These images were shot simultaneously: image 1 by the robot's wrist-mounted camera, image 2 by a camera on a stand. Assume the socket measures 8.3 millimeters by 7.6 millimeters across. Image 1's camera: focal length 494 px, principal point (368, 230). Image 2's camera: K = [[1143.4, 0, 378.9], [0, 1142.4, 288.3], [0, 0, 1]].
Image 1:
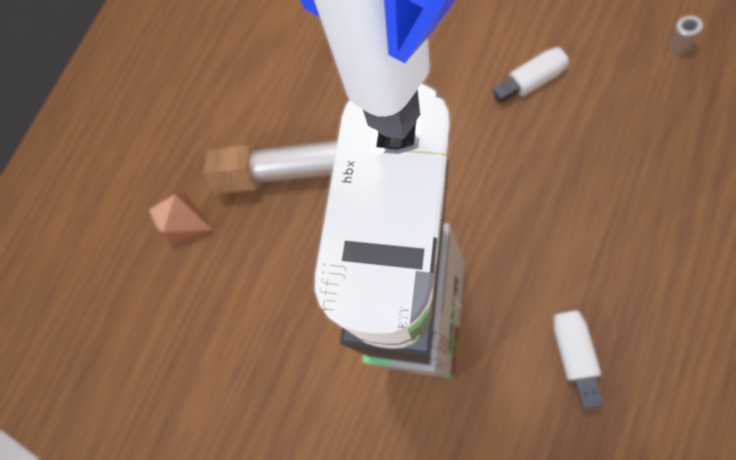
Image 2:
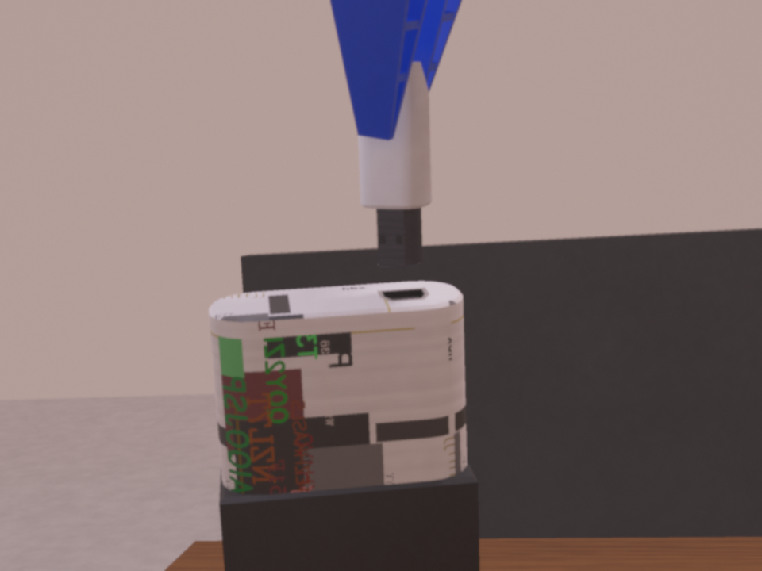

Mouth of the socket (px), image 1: (396, 130)
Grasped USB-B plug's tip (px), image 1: (396, 118)
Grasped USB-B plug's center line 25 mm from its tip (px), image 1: (376, 22)
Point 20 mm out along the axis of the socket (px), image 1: (388, 69)
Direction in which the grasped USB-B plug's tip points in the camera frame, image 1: [0.16, 0.31, 0.94]
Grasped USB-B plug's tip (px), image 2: (398, 264)
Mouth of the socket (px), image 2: (404, 294)
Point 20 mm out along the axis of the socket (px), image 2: (400, 197)
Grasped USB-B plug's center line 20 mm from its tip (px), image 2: (395, 165)
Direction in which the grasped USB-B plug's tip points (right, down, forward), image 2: [0.03, 0.98, 0.20]
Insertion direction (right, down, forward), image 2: [0.04, 0.97, 0.24]
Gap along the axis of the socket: 6.5 mm
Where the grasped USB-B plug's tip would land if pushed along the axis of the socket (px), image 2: (399, 295)
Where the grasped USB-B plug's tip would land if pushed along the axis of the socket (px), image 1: (398, 135)

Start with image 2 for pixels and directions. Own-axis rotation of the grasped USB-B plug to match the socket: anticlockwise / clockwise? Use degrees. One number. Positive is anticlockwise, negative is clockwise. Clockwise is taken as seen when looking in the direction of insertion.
+28

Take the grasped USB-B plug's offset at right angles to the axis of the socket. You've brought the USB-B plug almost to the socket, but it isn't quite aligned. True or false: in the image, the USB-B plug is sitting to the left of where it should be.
True

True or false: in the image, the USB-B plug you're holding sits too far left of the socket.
True

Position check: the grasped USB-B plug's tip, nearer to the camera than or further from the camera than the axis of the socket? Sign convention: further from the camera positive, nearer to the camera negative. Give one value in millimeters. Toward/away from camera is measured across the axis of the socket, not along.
-0.5

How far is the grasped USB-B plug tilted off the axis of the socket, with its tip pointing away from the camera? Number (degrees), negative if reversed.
-2

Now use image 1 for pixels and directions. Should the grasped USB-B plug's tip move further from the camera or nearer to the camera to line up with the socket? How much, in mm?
Further, 1.1 mm

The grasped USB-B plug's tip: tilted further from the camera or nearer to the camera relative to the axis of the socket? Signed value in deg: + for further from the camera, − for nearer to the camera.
-1
